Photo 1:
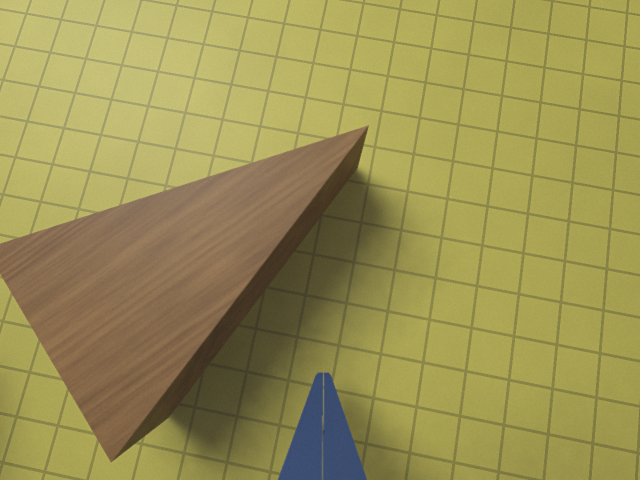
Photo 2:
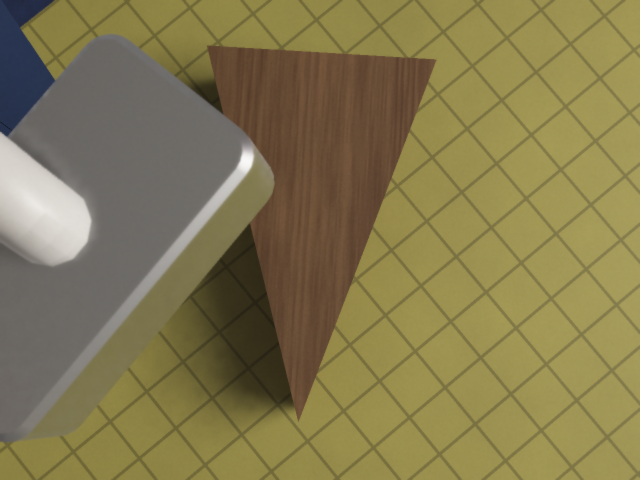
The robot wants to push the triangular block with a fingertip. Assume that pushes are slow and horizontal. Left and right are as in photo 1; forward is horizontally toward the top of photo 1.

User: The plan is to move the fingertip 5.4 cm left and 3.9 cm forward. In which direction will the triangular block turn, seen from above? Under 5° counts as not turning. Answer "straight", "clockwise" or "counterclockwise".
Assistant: straight
